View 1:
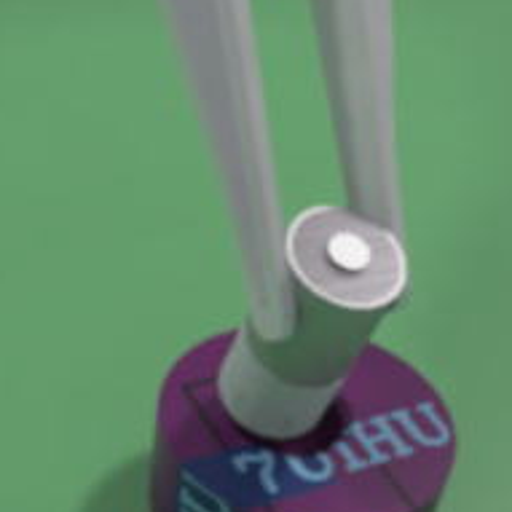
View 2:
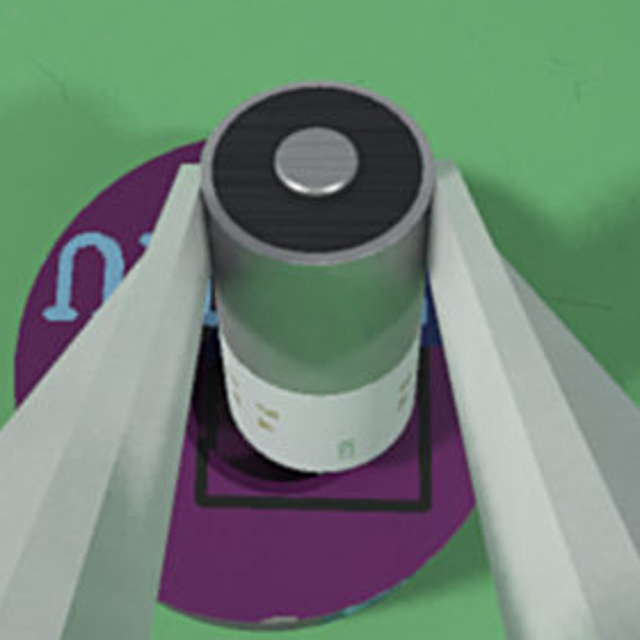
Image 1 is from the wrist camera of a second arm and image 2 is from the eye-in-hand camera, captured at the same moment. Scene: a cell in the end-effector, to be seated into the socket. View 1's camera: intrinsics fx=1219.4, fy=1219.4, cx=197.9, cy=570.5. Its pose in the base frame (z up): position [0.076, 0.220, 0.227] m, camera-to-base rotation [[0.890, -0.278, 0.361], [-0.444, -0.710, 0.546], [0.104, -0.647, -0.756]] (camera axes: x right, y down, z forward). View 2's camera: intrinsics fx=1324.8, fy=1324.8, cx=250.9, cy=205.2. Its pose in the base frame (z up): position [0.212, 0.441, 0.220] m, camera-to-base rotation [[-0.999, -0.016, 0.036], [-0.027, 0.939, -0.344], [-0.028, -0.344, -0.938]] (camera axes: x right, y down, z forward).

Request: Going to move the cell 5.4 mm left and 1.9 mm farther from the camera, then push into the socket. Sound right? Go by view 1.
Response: Not yet. That move goes the wrong way. Tilt the cell's tail end 11.4° left and 12.3° farther from the camera, pivoting on its tip. Move the cell 5.4 mm right and 1.9 mm farther from the camera. Then guide it straight in.
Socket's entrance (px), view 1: (289,412)
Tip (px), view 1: (270,391)
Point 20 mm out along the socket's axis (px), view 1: (303,347)
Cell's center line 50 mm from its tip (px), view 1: (347,255)
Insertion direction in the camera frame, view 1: [-0.10, 0.65, 0.76]
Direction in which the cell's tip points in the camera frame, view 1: [-0.26, 0.43, 0.87]
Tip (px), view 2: (321,387)
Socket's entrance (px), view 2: (283,385)
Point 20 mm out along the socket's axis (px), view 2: (282,352)
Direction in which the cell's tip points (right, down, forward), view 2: [0.05, 0.60, 0.80]
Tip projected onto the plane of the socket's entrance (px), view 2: (320,397)
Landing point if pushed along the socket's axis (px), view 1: (266,412)
